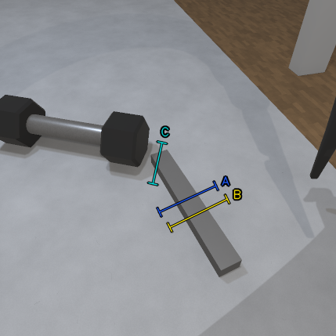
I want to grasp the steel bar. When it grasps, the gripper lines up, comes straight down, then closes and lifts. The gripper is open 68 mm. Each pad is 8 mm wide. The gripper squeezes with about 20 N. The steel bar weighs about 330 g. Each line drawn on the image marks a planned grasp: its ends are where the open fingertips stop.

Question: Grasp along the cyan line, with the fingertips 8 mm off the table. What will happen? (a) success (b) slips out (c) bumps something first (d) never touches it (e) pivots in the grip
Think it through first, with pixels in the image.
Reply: Open fingertips: [152, 183] and [162, 142]
Way in: clear.
The fingers overlap it by 6 mm from their tips.
They meet a corner or a slope.
That's too steep for friction to hold.
Answer: b
